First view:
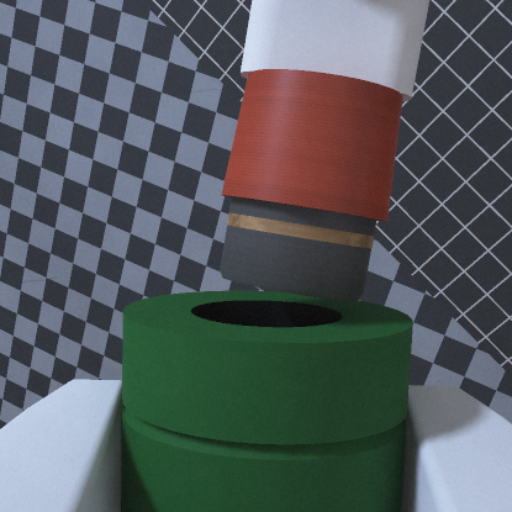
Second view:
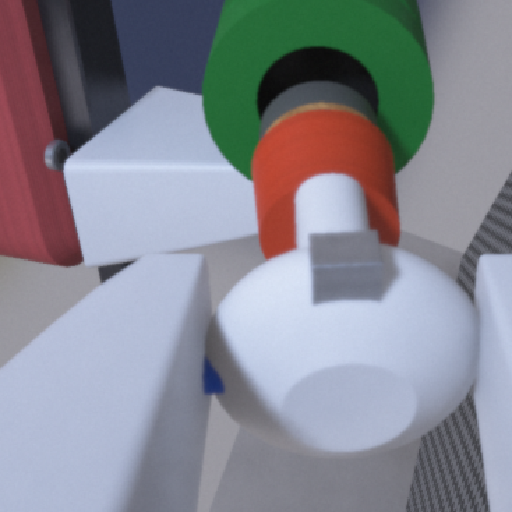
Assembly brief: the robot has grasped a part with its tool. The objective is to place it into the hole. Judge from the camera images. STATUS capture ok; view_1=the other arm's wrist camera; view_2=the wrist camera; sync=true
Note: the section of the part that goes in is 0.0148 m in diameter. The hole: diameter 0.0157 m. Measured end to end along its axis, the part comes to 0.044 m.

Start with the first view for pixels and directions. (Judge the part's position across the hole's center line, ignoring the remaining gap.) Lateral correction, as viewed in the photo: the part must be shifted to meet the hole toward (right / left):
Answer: Left
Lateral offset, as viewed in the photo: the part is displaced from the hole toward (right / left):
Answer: Right
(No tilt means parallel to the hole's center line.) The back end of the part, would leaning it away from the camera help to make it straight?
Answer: No
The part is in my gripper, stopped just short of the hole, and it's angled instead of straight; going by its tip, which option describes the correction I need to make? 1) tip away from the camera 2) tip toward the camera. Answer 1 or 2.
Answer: 1
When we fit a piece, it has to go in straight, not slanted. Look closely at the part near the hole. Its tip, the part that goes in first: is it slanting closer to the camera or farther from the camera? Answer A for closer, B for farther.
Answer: A
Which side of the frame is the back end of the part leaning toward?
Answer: Right
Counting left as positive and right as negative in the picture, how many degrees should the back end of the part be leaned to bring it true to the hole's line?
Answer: 7°
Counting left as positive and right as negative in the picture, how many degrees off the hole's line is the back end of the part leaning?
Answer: -7°
